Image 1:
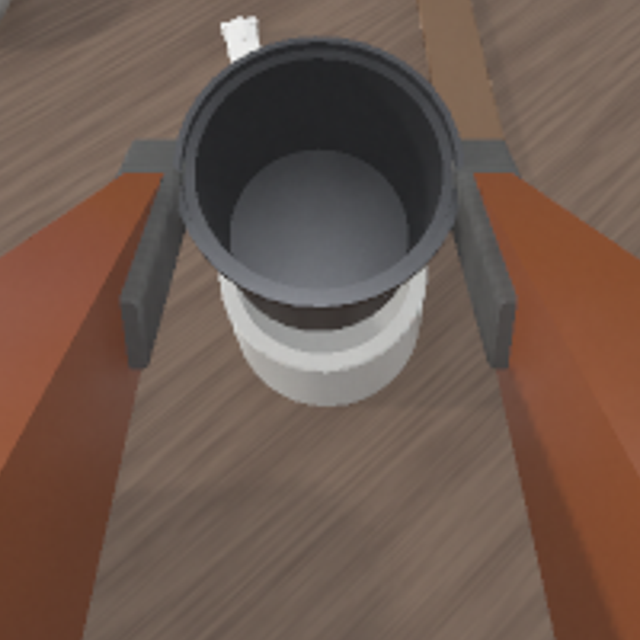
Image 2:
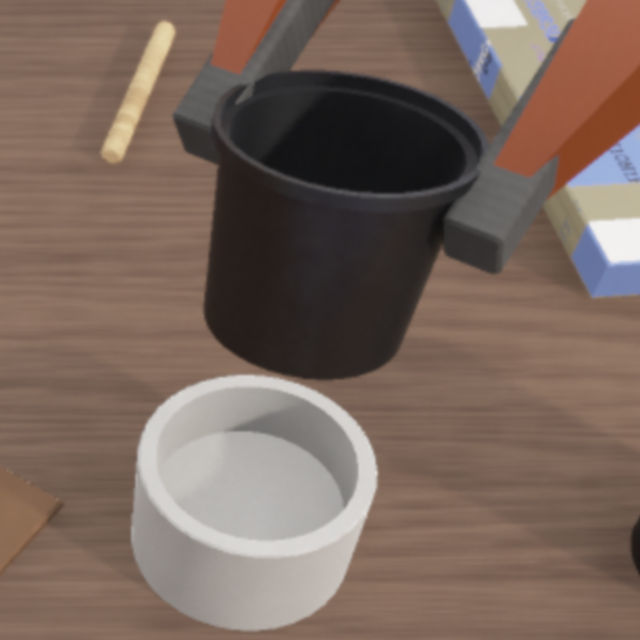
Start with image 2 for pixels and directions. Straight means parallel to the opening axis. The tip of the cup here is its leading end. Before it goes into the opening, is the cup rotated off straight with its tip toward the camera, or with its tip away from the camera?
It's rotated with its tip toward the camera.

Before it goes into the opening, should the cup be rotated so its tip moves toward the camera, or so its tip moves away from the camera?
It should be rotated so its tip moves away from the camera.

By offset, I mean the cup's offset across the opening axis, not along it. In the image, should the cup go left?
Yes

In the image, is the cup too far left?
No

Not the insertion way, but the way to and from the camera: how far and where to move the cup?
6.6 mm closer to the camera
